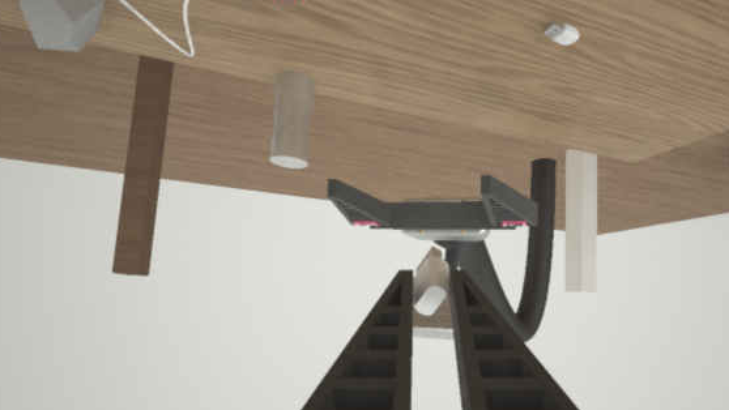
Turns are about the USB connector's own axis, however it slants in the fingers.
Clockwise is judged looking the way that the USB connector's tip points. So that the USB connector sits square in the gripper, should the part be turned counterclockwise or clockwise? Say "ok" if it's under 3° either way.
Counterclockwise
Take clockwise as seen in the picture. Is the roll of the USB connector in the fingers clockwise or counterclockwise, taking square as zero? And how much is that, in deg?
32° clockwise
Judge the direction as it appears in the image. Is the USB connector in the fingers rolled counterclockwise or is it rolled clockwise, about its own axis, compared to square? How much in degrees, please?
32° clockwise
